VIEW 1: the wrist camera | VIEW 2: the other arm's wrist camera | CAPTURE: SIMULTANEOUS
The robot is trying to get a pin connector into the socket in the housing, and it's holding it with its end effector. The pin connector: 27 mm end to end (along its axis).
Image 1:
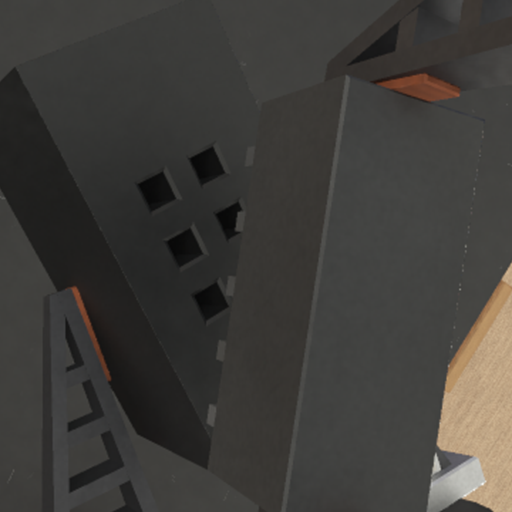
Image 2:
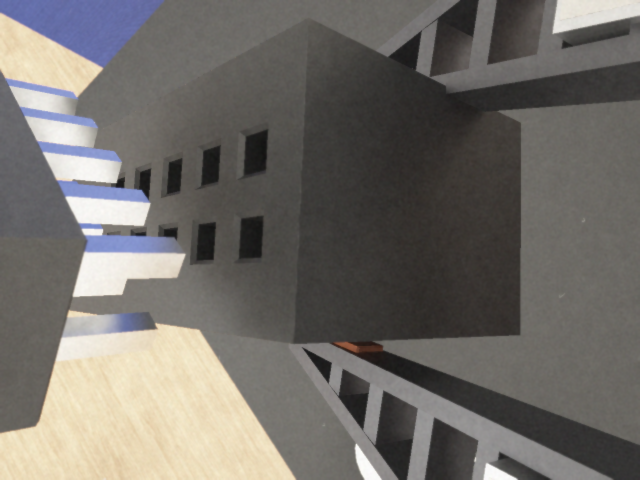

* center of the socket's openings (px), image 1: (236, 286)
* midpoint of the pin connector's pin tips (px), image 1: (264, 291)
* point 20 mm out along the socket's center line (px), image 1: (319, 290)
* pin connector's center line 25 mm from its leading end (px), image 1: (377, 307)
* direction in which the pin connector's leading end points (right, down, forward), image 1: [-0.48, -0.07, 0.87]
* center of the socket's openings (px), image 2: (169, 209)
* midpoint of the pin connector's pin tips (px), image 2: (106, 201)
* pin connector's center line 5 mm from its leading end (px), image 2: (55, 197)
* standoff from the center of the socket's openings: 7 mm
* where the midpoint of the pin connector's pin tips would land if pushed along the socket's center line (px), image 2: (170, 210)
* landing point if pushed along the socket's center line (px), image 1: (237, 289)

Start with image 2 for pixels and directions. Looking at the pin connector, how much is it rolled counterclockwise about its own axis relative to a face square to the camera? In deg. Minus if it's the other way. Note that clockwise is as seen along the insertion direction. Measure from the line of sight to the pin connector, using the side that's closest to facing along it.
-29

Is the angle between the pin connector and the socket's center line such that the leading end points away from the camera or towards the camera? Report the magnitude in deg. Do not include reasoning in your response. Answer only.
away, 1 deg

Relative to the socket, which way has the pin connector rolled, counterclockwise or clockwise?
clockwise

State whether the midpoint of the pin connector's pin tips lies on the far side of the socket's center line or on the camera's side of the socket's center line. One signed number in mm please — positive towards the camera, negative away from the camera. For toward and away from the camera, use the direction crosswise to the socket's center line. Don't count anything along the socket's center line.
0

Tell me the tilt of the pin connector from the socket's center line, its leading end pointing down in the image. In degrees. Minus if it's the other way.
-4

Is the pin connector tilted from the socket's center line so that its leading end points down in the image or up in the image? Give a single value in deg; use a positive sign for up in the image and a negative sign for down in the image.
4

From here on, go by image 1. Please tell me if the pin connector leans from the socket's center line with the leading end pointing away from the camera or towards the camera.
away

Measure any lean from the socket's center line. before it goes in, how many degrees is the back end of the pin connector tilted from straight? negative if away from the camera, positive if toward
+3°
